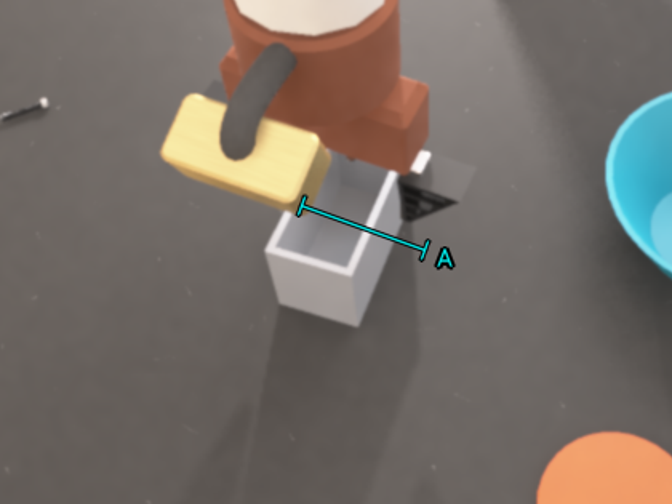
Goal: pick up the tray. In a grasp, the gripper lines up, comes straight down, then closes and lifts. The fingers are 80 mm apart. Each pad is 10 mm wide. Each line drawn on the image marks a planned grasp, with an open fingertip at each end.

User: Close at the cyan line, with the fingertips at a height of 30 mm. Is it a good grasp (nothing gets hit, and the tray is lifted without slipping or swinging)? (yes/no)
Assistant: yes
